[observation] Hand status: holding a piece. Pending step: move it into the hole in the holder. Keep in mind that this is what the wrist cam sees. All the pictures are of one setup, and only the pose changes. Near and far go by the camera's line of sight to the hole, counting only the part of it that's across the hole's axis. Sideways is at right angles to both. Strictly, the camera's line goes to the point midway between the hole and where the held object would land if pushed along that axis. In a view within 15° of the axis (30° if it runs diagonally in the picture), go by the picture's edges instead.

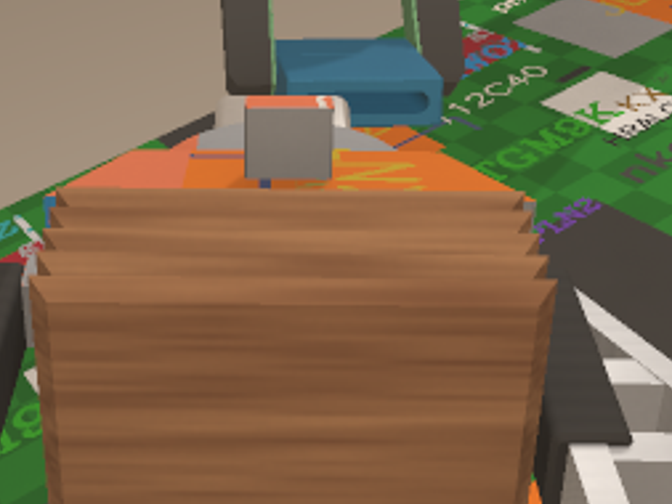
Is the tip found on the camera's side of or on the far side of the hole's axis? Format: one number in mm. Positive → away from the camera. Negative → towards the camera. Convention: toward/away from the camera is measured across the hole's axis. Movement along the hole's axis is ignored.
-7
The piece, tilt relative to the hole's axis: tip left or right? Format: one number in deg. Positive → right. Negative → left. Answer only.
+10.3
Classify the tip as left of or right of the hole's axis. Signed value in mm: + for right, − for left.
-10
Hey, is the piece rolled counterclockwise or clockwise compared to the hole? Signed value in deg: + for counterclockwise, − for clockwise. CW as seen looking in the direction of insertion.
+0.6
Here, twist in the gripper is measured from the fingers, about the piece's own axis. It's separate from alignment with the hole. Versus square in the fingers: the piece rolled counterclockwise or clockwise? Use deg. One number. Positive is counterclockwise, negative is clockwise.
0.0

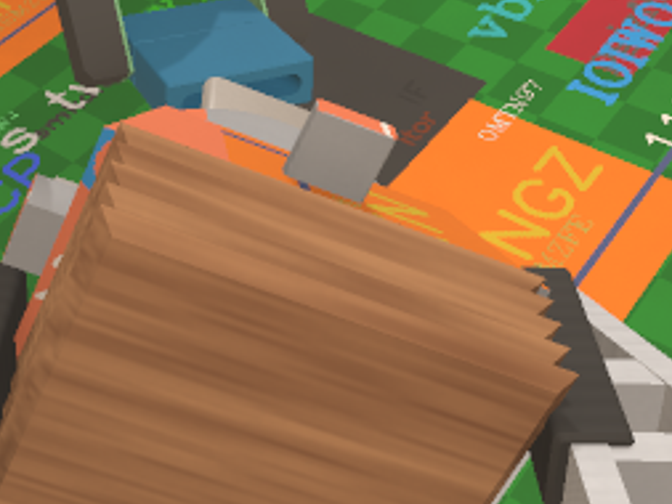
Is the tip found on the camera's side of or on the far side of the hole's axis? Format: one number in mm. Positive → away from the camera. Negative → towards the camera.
-2
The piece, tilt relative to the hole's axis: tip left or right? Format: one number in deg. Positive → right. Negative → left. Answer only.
+19.5
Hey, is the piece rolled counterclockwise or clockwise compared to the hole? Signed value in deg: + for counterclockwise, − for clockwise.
-22.7
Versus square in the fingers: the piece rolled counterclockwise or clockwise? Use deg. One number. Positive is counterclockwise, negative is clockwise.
-22.7

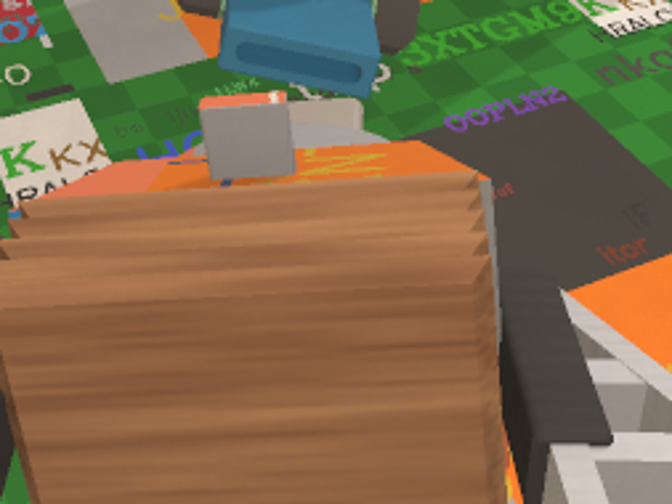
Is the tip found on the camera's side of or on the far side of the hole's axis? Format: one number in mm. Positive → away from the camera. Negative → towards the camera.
+2
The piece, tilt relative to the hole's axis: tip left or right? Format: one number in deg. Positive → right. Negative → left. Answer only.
+4.7
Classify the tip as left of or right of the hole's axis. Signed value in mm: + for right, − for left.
0
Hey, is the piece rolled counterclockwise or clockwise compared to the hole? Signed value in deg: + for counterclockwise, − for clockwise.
+20.2
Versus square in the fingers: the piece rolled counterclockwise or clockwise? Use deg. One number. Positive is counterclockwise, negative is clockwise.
+7.8

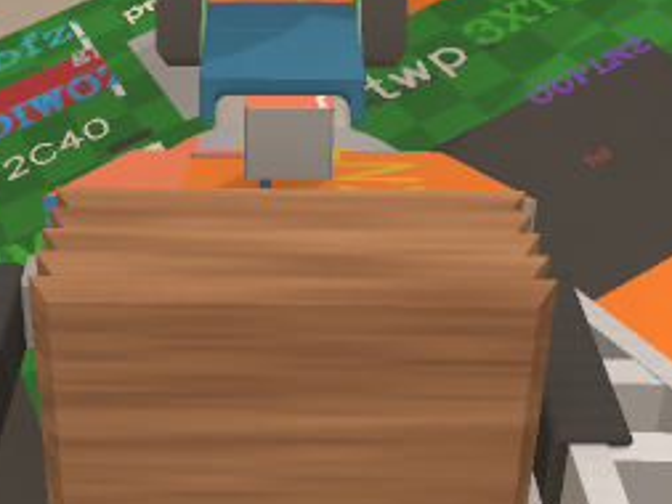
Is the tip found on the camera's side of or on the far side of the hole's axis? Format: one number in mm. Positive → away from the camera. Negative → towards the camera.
0
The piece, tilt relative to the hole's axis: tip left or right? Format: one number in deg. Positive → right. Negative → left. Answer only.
0.0
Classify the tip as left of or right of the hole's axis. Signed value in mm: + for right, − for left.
0
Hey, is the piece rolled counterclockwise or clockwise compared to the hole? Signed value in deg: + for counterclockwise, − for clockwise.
0.0
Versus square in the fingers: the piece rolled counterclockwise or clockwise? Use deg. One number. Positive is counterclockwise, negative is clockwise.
0.0

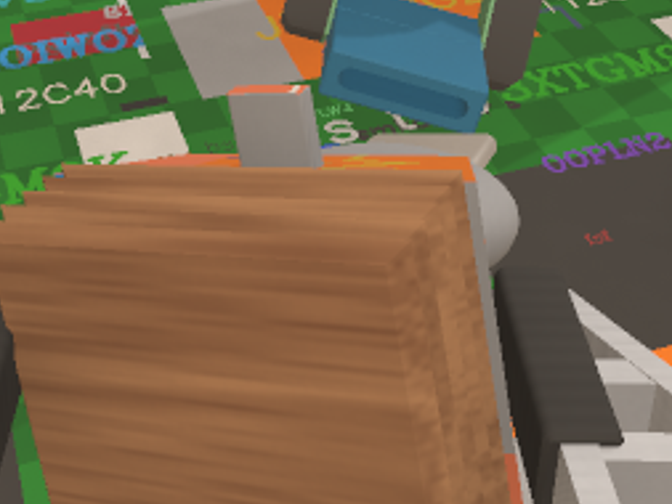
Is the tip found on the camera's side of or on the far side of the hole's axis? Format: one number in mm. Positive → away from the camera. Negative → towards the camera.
+3
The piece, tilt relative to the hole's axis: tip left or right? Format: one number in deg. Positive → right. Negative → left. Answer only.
+19.5
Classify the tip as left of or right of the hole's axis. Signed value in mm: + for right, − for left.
+4
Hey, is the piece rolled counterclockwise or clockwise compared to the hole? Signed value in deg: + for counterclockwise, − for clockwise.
+26.6
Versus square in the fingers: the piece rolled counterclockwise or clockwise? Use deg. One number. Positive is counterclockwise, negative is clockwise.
+11.7

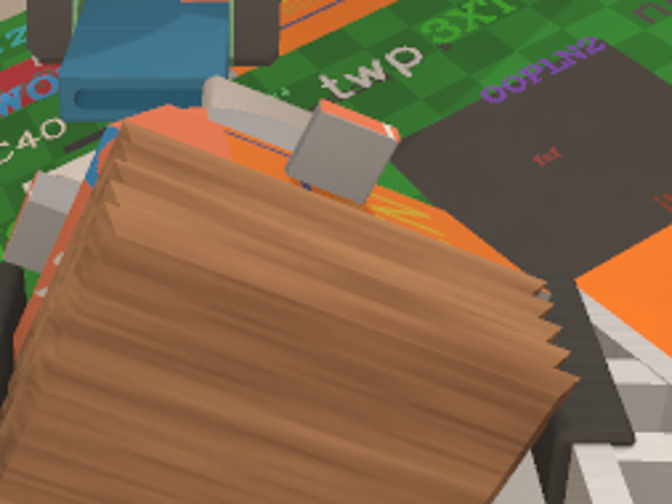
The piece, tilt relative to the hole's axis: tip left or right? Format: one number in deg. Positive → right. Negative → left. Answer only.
0.0
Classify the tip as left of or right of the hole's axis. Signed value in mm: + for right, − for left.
+16
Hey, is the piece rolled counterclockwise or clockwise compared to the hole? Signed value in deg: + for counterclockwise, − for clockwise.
-23.5
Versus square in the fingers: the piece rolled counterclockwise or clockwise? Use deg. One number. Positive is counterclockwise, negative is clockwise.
-23.5

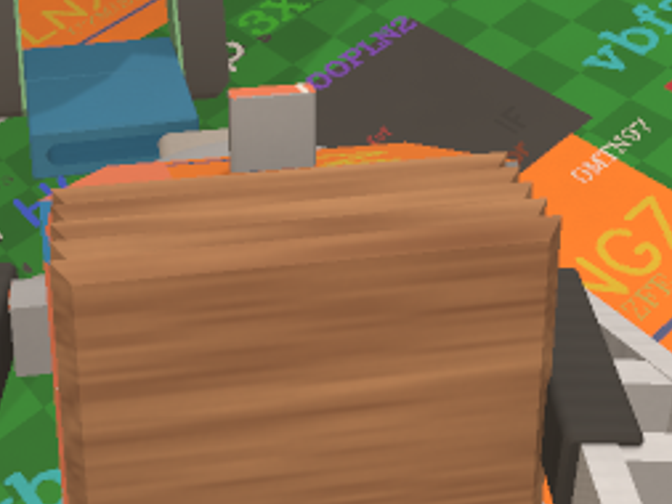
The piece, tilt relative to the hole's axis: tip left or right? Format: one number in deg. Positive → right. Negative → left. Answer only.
+1.8
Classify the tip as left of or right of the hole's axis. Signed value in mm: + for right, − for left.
+13
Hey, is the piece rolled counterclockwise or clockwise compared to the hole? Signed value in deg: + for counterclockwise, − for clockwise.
+0.3
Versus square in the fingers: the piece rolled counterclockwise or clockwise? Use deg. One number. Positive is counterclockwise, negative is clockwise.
+1.3

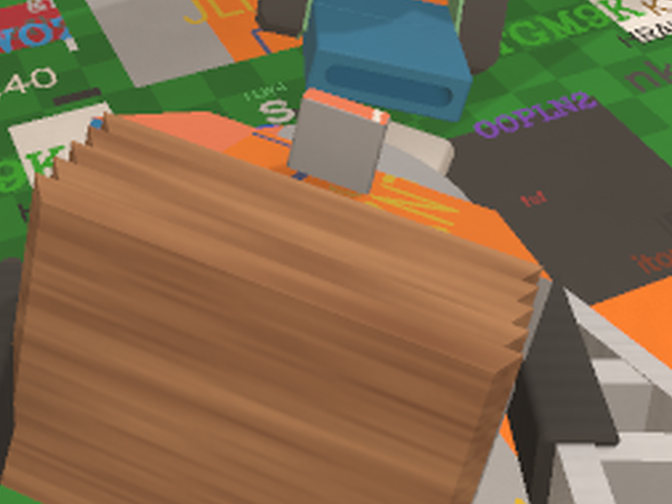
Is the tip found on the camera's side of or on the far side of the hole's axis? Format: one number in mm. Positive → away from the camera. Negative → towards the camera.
+2
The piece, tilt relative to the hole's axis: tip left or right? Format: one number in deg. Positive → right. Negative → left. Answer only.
+17.4
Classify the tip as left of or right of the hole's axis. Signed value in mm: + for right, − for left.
-1
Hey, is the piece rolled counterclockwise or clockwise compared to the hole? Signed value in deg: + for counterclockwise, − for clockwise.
+2.2
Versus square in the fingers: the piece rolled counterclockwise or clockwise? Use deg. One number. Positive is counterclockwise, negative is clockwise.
-11.1
